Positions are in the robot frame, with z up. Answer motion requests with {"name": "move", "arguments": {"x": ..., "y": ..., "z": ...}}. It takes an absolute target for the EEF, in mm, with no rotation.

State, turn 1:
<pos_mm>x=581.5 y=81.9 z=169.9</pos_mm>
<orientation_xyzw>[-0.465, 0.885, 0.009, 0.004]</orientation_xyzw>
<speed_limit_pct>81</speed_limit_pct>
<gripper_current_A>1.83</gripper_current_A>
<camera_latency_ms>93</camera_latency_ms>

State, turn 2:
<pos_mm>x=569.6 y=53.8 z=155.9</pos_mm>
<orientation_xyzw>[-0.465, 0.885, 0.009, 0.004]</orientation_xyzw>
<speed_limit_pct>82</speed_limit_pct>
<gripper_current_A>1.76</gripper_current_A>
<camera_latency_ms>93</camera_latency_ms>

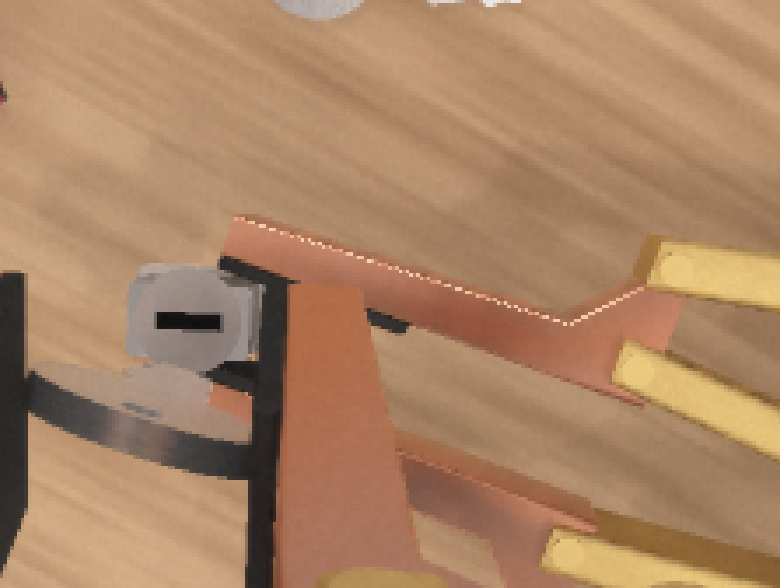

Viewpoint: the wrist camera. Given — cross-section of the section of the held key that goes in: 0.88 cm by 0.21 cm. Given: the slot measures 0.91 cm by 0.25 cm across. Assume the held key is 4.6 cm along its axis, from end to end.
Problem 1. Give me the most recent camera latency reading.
93 ms
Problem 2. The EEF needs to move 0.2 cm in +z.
{"name": "move", "arguments": {"x": 569.6, "y": 53.8, "z": 157.9}}
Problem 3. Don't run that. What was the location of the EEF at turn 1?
x=581.5 y=81.9 z=169.9
